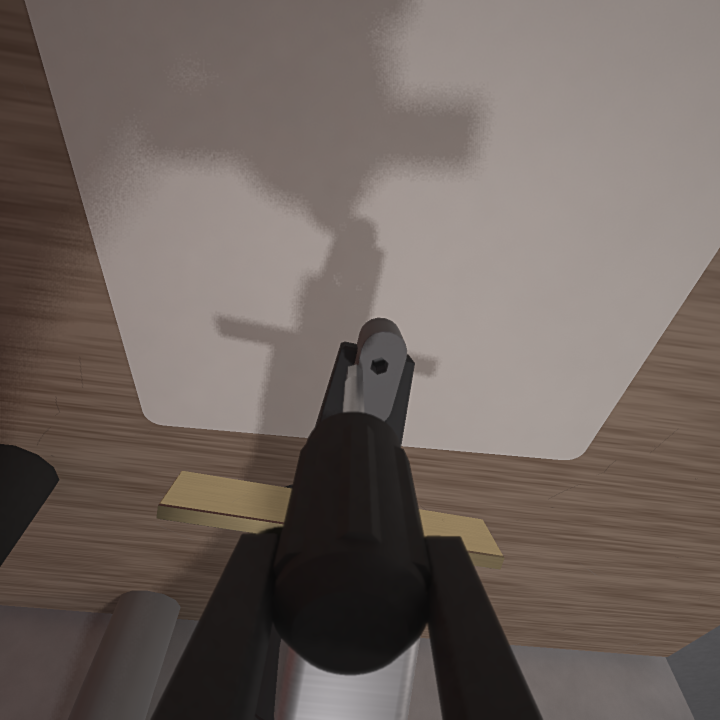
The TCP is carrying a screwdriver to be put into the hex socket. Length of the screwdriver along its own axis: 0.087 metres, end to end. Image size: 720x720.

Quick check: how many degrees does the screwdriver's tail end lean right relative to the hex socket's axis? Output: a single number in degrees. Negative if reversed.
-2
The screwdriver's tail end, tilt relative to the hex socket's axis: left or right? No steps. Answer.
Left
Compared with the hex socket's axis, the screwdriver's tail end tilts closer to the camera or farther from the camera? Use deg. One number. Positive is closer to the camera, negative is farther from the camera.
1
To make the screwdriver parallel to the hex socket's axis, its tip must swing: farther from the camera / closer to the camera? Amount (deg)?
1° closer
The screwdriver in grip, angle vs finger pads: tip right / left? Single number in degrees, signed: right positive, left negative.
0
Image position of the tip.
(354, 372)
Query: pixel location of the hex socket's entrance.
(379, 366)
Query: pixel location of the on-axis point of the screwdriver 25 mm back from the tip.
(353, 407)
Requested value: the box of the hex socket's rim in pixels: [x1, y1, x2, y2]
[370, 357, 388, 374]
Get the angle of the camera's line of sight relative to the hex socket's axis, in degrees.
22
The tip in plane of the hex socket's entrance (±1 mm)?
Yes
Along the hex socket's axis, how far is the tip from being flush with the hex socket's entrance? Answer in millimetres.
0.2 mm
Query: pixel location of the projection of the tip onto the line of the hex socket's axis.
(379, 366)
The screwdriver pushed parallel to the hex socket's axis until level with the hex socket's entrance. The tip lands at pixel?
(354, 371)
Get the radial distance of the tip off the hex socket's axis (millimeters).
8.0
